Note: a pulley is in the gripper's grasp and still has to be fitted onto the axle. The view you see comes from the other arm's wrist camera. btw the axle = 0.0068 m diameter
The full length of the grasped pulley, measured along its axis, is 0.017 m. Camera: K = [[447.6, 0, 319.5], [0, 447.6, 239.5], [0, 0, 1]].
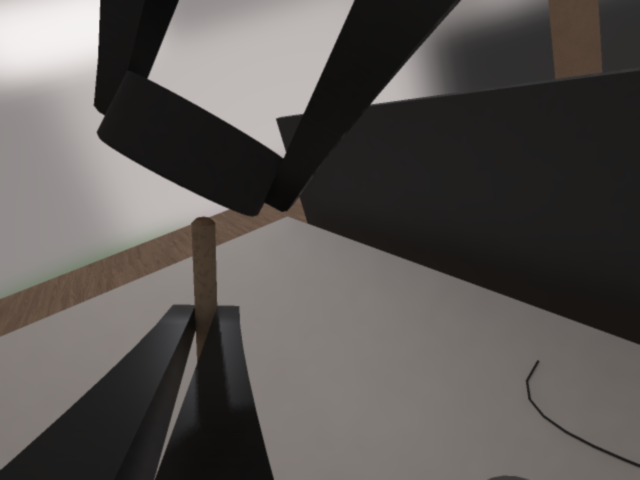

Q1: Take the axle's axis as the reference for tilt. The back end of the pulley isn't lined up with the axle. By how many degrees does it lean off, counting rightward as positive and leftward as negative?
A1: +29°
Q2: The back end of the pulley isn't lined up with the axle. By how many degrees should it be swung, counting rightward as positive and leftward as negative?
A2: -29°
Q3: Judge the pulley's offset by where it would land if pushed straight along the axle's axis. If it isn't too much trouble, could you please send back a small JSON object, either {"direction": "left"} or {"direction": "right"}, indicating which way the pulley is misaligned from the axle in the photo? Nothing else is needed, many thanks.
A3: {"direction": "left"}
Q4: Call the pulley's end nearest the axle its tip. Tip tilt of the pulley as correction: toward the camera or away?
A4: As correction, the tip should be tilted 7° away from the camera.
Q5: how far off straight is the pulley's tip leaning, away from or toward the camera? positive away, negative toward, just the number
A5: -7°
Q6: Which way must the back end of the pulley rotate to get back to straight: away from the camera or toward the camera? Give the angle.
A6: Toward the camera, 7°
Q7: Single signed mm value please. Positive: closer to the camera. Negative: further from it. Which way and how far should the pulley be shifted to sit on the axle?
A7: -3.7
